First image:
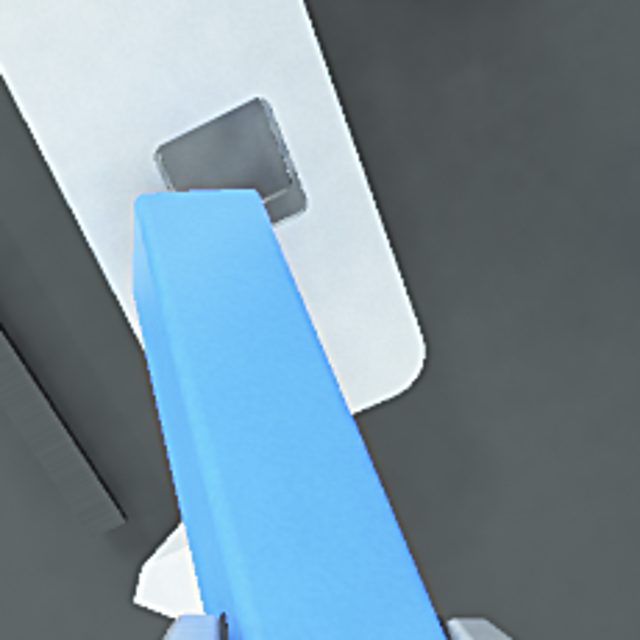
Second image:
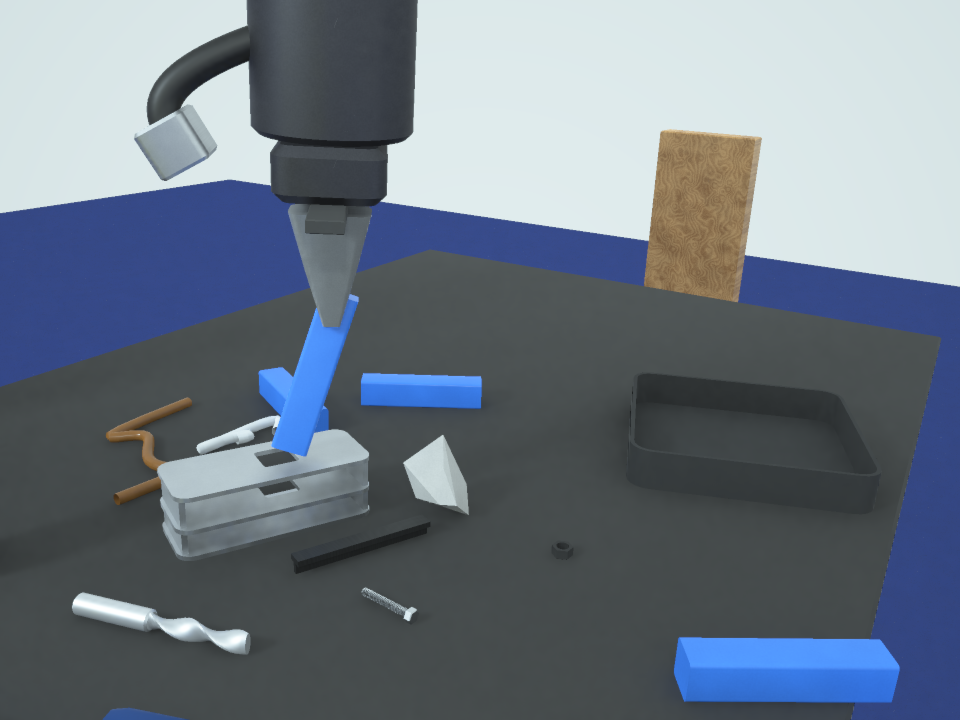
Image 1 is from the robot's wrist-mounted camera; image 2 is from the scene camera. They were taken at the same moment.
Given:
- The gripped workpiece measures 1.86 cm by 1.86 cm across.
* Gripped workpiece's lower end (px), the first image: (194, 247)
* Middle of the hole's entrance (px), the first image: (232, 181)
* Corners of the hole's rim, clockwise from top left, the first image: (149, 150), (265, 92), (312, 210), (201, 262)
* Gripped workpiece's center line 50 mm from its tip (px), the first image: (269, 489)
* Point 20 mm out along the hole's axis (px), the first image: (245, 210)
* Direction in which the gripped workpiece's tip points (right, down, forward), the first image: [-0.17, -0.73, 0.66]
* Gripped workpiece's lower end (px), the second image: (290, 446)
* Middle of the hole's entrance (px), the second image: (276, 456)
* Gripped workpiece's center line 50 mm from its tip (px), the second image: (319, 357)
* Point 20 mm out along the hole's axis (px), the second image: (274, 421)
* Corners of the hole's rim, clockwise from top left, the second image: (252, 453), (287, 446), (300, 460), (264, 467)
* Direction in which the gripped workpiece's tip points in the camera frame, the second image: [-0.34, 0.93, 0.16]
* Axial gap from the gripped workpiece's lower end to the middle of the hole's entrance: 8.8 mm
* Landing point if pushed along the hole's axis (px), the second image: (290, 461)
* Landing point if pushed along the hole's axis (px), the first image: (191, 232)
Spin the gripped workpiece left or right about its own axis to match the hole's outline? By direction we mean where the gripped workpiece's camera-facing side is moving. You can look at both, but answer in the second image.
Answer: Right
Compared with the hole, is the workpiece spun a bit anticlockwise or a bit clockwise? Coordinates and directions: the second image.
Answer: clockwise
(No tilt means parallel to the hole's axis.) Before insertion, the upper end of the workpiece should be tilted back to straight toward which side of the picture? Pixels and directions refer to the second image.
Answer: Left
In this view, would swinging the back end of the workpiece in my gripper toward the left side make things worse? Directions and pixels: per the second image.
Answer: No
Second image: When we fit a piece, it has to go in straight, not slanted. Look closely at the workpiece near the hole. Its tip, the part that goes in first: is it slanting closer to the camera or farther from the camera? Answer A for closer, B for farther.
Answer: A
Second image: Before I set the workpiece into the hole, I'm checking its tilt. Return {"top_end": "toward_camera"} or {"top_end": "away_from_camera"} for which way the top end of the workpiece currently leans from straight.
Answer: {"top_end": "away_from_camera"}
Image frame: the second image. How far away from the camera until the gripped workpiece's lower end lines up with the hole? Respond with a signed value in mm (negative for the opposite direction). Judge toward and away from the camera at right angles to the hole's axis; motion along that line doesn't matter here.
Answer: 7.1
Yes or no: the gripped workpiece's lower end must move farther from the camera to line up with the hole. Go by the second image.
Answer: Yes
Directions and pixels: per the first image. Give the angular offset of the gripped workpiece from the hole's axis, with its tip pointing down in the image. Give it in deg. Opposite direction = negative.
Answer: -18
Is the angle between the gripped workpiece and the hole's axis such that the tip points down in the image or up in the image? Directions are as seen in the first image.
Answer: Up
